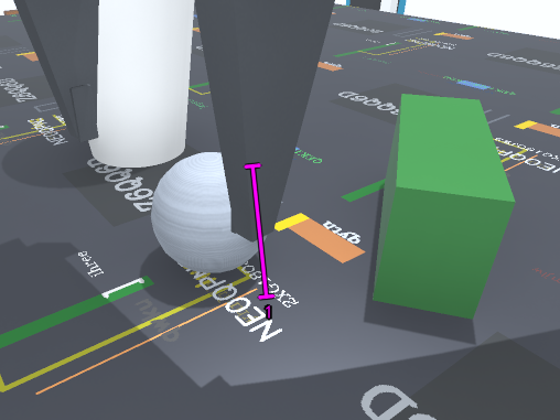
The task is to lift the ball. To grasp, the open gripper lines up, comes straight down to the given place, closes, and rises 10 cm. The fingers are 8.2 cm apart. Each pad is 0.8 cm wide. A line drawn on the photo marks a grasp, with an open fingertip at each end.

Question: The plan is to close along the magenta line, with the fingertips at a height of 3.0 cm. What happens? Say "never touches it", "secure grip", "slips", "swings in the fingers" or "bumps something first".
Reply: slips
